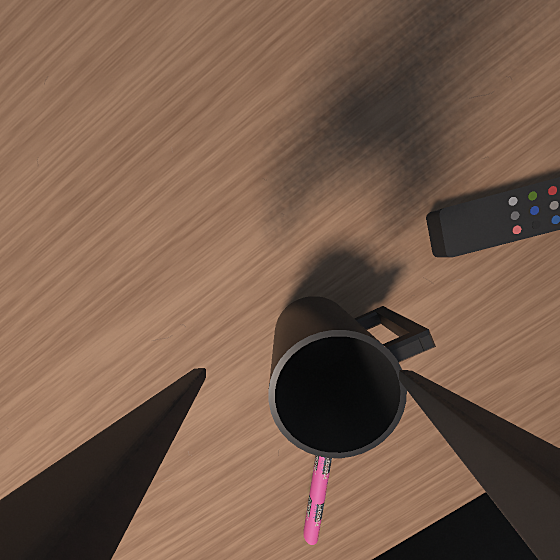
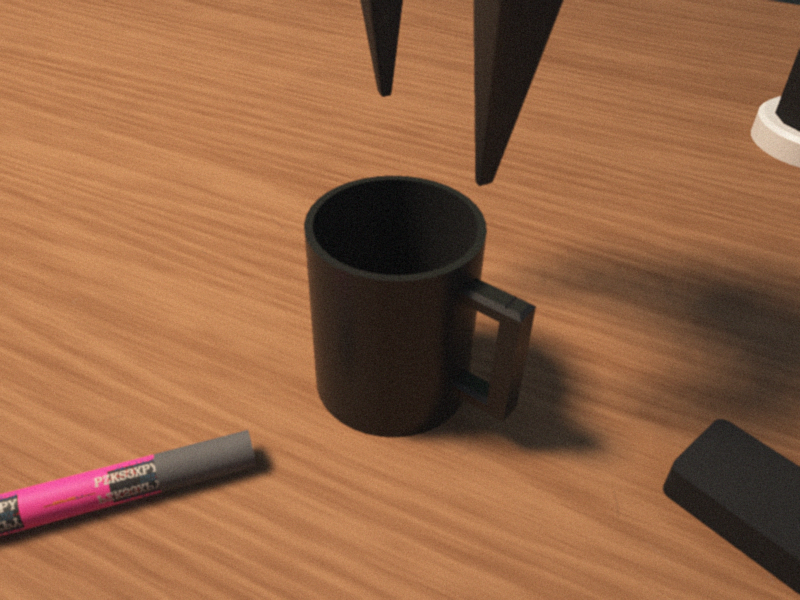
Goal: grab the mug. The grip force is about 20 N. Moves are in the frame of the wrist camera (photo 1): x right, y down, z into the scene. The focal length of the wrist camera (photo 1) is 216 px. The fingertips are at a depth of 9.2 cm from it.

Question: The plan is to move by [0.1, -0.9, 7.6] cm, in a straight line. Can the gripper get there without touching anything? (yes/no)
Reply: no

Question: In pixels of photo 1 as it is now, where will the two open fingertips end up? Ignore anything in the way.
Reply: [240, 319] and [346, 320]
